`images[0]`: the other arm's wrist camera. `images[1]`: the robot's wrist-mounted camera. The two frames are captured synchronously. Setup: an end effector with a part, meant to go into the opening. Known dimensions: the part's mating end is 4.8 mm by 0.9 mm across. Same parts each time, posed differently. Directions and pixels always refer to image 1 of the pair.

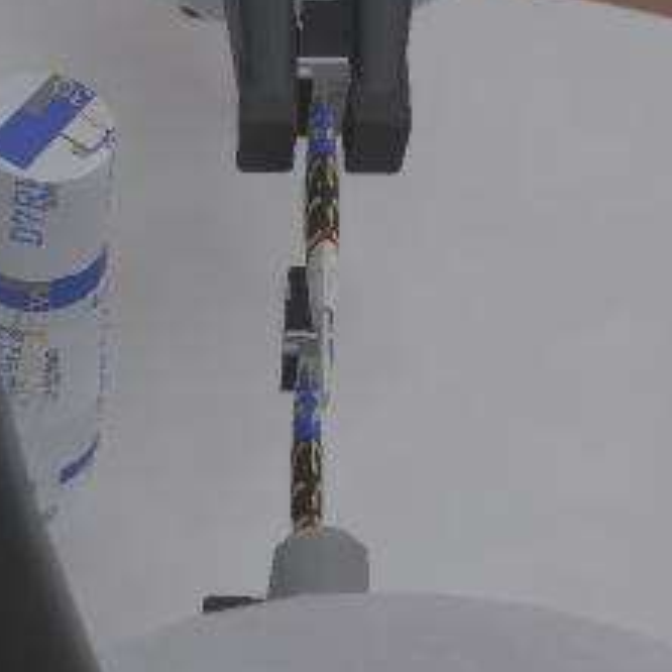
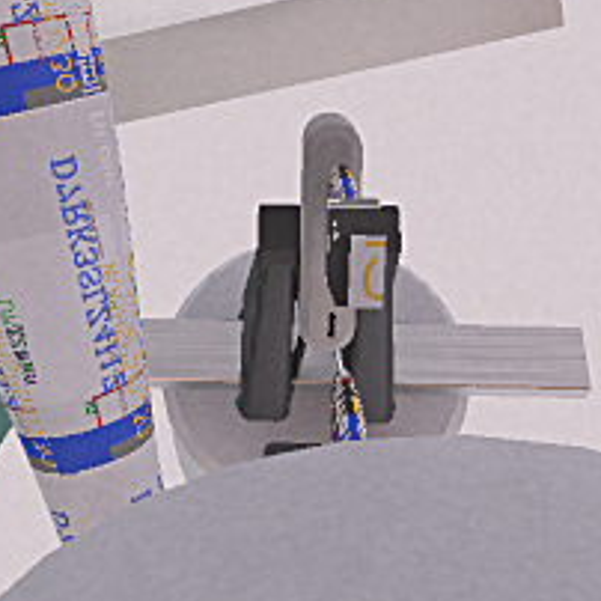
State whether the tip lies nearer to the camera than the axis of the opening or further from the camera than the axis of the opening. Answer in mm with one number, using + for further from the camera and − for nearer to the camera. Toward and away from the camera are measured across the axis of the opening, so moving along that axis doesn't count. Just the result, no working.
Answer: 0.0
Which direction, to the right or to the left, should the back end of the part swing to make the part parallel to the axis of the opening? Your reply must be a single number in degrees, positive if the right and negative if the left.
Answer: 0.0
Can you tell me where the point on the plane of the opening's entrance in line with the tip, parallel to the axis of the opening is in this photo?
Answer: x=326, y=539
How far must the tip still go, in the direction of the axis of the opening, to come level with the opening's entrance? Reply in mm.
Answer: 18.3 mm

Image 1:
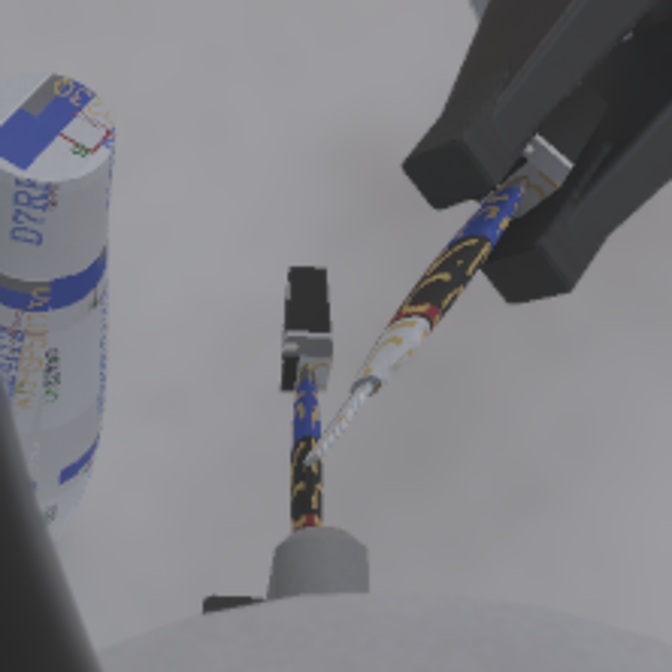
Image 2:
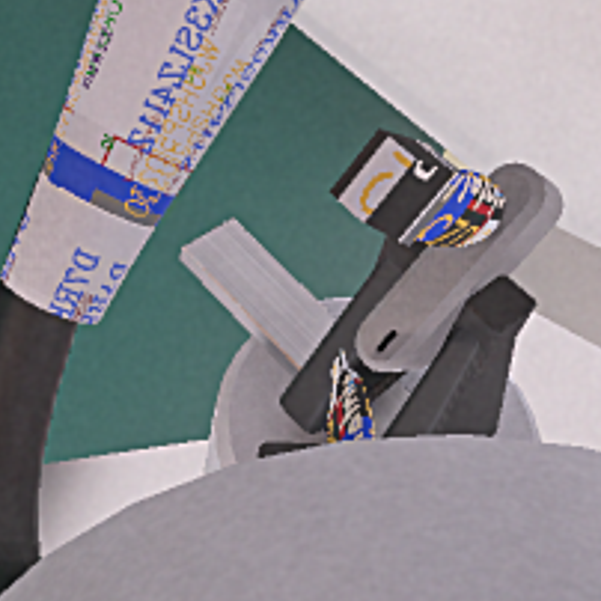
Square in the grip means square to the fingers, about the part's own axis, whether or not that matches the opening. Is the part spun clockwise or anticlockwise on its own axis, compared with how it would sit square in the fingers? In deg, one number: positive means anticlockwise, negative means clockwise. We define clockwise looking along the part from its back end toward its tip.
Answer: -16.0
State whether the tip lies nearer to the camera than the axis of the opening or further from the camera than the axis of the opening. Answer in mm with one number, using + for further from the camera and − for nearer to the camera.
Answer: -7.0
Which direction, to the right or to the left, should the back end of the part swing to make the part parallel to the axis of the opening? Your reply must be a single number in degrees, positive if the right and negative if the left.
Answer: -32.9
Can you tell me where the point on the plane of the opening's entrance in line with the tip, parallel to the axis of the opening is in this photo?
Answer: x=312, y=518
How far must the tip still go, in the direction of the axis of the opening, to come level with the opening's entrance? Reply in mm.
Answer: 7.1 mm

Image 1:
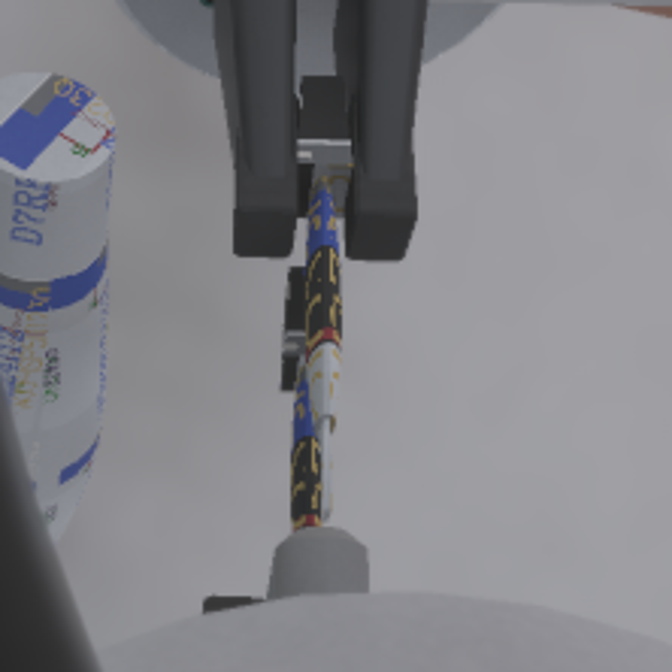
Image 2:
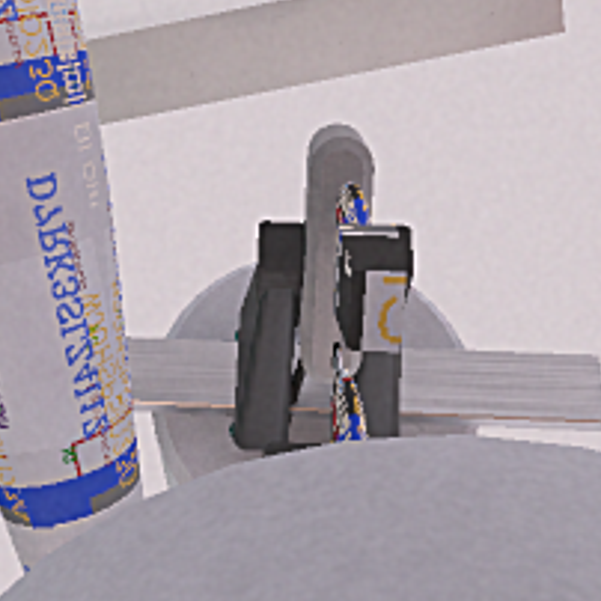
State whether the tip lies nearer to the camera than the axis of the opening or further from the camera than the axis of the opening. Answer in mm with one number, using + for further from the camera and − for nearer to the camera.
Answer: 0.1
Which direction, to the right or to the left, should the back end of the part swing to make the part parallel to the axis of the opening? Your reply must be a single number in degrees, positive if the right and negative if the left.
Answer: 0.1
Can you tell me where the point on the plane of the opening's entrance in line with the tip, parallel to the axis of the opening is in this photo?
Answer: x=326, y=539
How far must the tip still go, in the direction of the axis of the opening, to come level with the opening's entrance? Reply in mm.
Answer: 2.9 mm

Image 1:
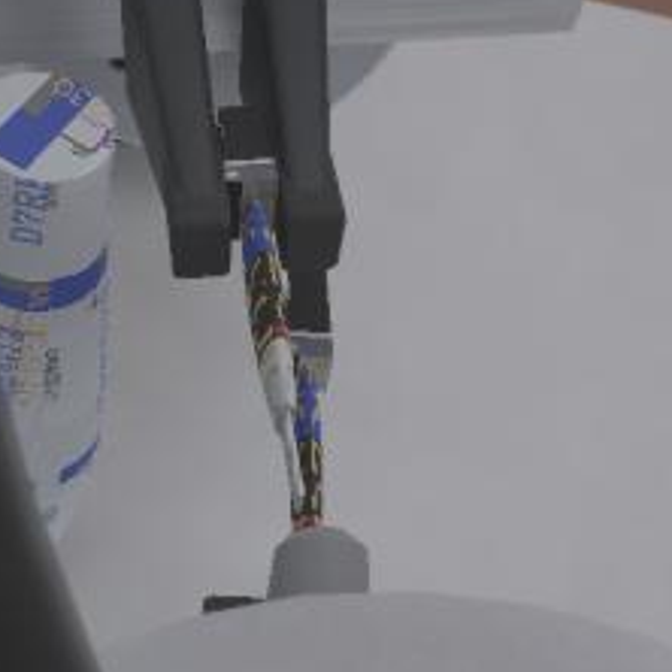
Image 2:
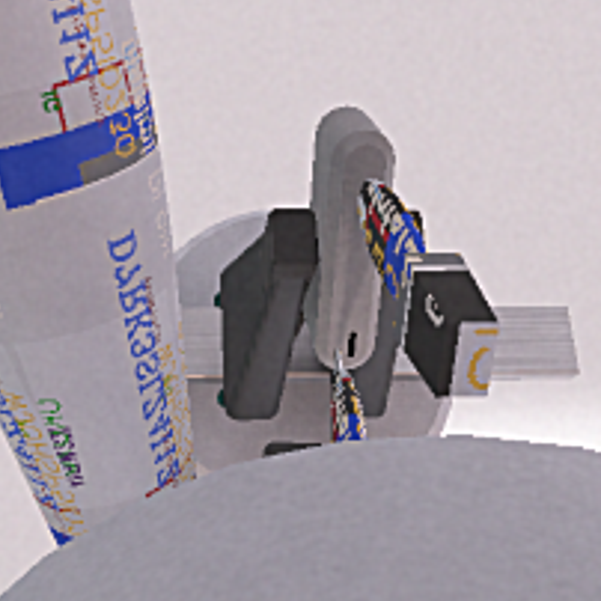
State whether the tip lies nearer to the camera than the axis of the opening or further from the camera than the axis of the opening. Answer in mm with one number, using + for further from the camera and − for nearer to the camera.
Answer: -1.5
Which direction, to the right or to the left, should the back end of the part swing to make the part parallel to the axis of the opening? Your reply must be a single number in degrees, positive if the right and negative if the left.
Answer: 8.4
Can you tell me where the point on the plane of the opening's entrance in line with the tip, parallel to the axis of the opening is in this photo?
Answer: x=299, y=534
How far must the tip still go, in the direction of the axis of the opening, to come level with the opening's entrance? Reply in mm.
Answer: 3.8 mm

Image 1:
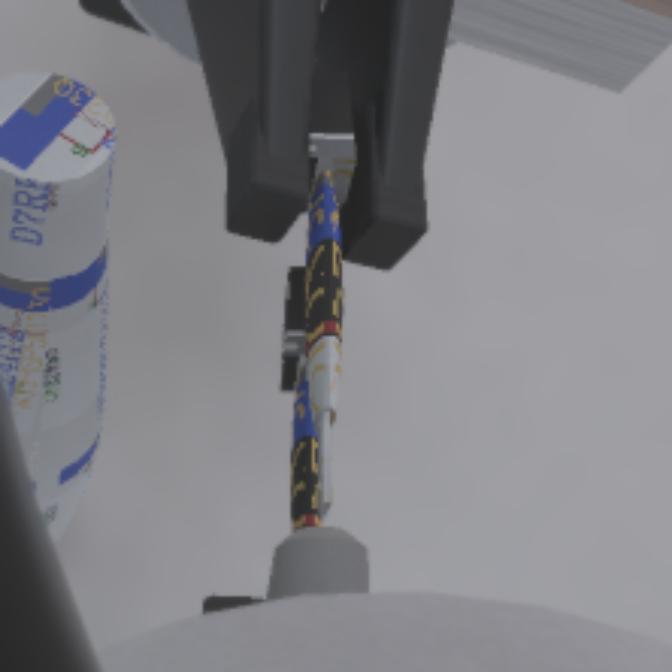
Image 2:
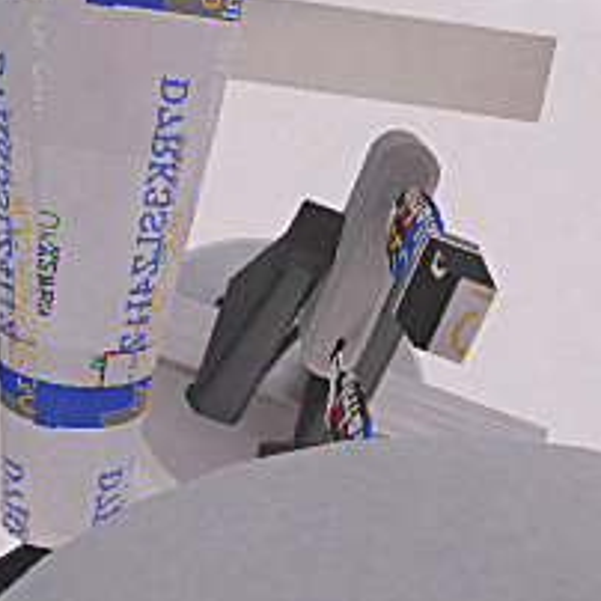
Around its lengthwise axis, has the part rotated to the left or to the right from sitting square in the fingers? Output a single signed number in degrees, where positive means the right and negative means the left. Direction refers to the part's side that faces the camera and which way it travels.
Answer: -17.5
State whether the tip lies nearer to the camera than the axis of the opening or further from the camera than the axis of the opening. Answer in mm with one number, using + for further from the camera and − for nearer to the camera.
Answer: -1.1
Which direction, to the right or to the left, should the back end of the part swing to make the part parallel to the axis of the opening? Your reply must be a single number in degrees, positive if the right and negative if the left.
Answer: -0.3
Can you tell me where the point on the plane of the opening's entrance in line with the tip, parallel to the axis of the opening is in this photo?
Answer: x=325, y=535
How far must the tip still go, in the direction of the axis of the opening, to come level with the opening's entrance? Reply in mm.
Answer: 3.3 mm
